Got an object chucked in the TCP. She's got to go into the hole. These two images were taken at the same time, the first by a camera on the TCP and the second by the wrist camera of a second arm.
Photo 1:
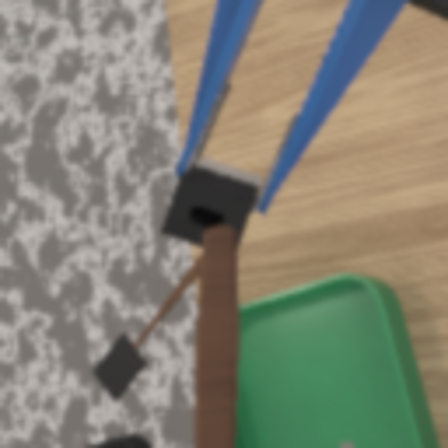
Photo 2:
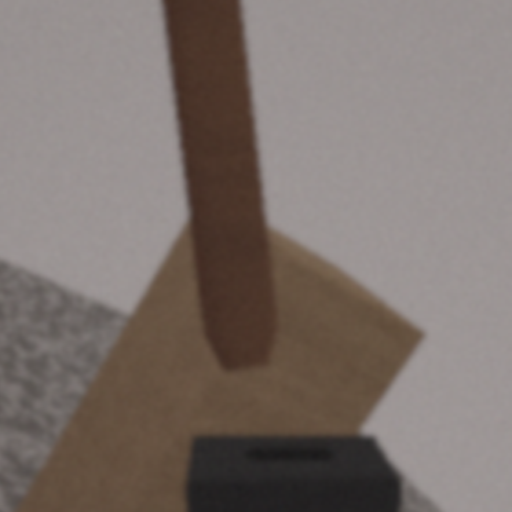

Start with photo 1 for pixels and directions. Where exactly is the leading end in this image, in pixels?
(220, 230)
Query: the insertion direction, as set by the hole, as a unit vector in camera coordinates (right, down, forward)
[0.07, -0.14, 0.99]
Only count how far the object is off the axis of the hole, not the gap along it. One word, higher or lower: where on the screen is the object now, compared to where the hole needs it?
lower
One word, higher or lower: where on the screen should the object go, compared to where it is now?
higher
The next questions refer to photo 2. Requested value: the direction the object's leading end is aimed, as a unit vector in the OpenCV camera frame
[0.11, 0.98, 0.14]
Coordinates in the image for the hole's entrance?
(289, 453)
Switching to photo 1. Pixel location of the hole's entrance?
(206, 218)
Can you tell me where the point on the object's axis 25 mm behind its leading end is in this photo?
(219, 265)
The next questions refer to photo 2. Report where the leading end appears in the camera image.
(246, 368)
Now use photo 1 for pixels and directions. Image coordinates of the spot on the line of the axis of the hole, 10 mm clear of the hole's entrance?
(202, 224)
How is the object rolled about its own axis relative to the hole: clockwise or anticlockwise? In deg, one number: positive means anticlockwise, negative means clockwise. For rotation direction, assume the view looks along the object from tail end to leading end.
24
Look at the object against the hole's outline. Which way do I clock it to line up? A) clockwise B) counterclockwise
A
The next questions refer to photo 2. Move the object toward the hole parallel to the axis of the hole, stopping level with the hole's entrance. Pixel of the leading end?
(245, 453)
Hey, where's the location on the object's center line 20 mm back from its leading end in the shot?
(222, 168)
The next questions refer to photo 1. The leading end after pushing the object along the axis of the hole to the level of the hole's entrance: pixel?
(223, 224)
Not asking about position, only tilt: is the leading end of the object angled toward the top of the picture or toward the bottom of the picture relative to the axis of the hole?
Up
